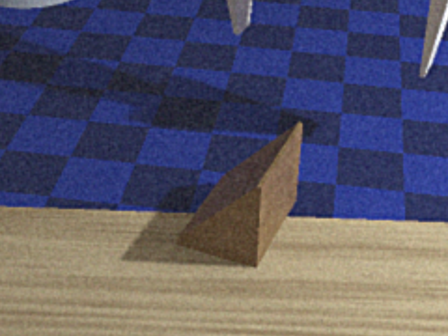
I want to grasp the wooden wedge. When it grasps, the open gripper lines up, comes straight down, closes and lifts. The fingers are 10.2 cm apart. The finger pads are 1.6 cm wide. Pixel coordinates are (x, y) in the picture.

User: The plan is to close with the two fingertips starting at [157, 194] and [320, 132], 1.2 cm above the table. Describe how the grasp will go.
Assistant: It slips out as the fingers close.
